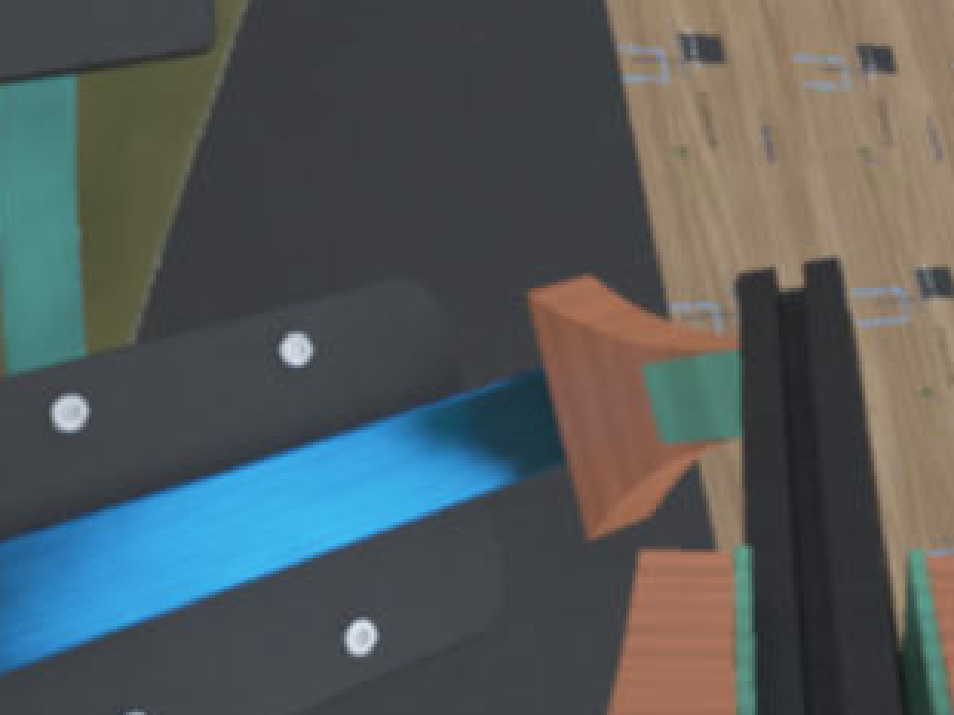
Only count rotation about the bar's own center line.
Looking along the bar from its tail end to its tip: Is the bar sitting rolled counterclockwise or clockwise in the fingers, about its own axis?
Counterclockwise
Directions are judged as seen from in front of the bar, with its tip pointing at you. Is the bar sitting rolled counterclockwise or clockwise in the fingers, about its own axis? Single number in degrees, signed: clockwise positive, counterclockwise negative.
12
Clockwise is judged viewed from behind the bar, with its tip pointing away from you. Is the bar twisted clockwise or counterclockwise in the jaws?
Counterclockwise
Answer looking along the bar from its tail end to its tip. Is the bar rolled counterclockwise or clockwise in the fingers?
Counterclockwise
